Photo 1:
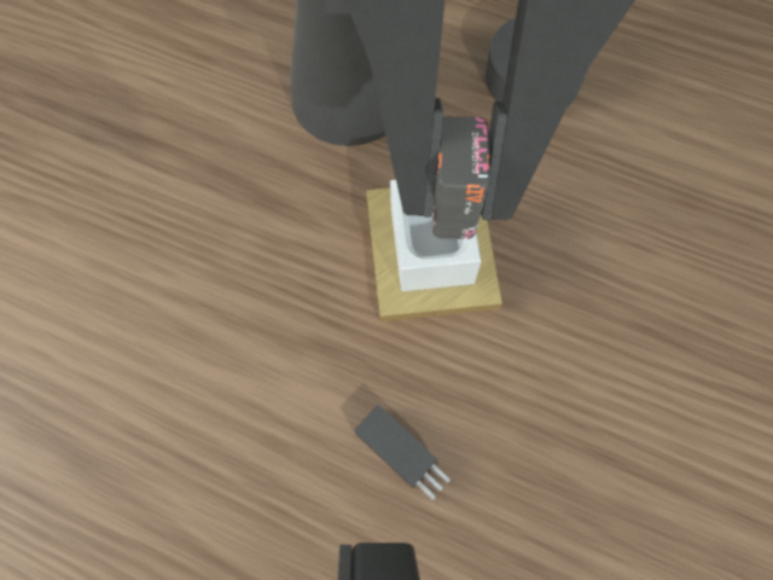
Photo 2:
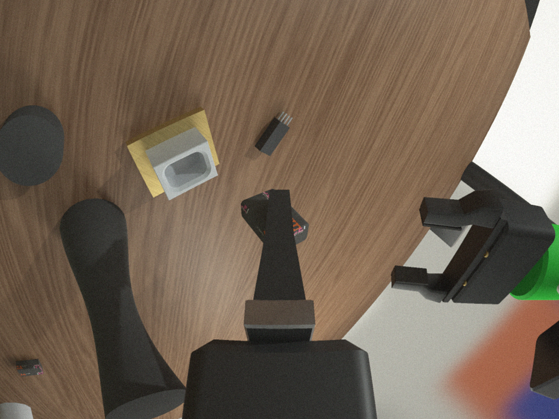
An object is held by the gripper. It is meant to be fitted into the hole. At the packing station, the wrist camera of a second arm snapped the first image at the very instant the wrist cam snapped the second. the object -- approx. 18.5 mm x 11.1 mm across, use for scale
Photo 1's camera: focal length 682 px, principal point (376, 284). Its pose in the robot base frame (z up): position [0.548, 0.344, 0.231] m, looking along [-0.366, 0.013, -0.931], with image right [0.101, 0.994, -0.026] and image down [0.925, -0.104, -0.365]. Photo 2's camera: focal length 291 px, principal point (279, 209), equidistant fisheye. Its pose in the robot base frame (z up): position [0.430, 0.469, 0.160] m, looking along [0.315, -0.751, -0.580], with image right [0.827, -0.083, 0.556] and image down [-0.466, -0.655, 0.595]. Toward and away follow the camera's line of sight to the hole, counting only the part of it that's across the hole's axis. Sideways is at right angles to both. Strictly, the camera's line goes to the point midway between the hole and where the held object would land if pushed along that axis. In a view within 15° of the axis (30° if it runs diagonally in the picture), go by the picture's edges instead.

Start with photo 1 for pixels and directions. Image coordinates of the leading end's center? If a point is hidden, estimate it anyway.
(454, 207)
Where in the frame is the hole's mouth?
(434, 219)
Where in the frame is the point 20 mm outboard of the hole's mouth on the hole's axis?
(438, 189)
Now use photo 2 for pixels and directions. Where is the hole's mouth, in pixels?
(187, 171)
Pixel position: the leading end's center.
(257, 202)
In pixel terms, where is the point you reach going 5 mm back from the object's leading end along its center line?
(263, 208)
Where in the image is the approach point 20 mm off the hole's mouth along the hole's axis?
(200, 191)
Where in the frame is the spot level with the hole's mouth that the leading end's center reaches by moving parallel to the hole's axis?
(217, 156)
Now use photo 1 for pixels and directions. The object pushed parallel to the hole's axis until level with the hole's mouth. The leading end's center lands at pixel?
(442, 273)
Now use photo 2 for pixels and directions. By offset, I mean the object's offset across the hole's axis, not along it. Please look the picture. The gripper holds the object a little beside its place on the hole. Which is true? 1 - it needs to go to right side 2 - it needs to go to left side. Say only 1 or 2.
2
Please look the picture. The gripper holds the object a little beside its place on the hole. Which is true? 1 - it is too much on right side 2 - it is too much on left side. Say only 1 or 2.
1
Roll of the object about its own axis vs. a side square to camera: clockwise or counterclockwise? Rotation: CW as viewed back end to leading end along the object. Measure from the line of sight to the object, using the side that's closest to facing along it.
Clockwise
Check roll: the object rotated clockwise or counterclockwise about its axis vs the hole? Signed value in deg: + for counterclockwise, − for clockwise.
-9
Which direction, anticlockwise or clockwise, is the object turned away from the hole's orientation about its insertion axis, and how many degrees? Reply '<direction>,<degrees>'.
clockwise,9
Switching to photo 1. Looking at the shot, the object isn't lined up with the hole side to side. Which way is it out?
Right
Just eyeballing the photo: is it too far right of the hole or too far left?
It's too far right.
